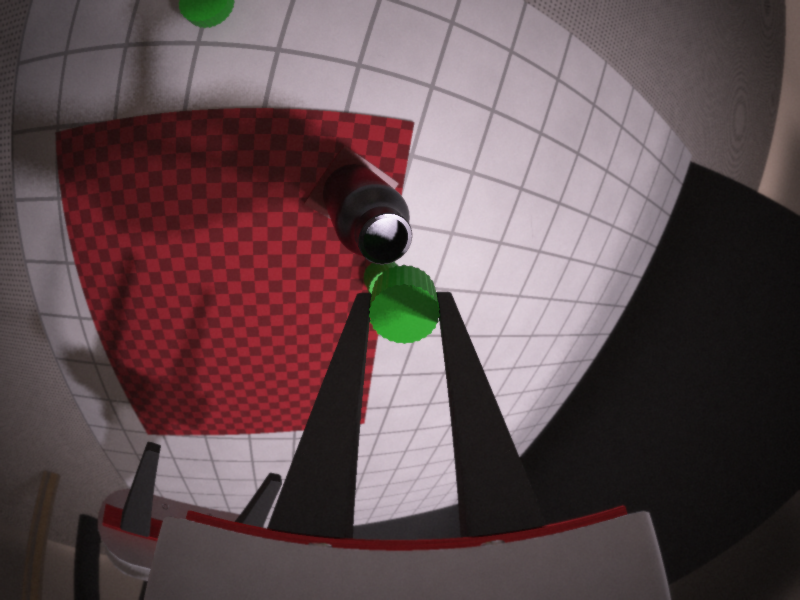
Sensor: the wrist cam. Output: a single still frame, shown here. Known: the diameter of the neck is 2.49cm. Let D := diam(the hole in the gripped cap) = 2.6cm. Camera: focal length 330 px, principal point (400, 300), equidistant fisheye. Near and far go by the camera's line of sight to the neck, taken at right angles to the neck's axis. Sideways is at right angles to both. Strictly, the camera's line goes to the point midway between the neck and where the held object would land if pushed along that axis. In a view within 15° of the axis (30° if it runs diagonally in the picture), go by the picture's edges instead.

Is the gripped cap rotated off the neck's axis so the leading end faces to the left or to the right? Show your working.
Leading end at (404, 293)
10 mm back along its center line: (404, 304)
If it were straight, that would be at (411, 305)
The difference has a component of 5.5 px to the left
At about 2.28 px/mm, that's 5.5 / 2.28 = 2.4 mm
Its rear end leans asin(2.4 / 10) = 14° that way, so its leading end points to the right
Final answer: Right
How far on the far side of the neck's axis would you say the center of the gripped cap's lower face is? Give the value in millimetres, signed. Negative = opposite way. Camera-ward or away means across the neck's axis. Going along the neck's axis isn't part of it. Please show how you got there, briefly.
Leading end at (404, 293), neck at (386, 239)
Gap along the axis ≈ 7.4 mm
Pushed straight on, it lands at (399, 285)
Its miss has a component of 45.8 px further from the camera
Scale that way ≈ 1.84 px/mm
Offset = 45.8 / 1.84 = 24.9 mm
Final answer: 24.9
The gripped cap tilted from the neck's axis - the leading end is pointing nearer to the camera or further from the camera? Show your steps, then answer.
Leading end at (404, 293)
10 mm back along its center line: (404, 304)
If it were straight, that would be at (411, 305)
The difference has a component of 3.7 px nearer to the camera
At about 1.75 px/mm, that's 3.7 / 1.75 = 2.1 mm
Its rear end leans asin(2.1 / 10) = 12° that way, so its leading end points further from the camera
Final answer: Further
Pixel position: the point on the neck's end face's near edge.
(372, 218)
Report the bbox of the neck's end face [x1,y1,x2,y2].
[359, 214, 411, 263]
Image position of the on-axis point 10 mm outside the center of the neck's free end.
(392, 248)
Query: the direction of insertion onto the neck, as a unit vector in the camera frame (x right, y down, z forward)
[-0.31, -0.54, 0.78]
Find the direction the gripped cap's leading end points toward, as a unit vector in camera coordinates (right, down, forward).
[0.00, -0.50, 0.86]
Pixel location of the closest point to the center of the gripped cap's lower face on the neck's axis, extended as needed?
(391, 246)
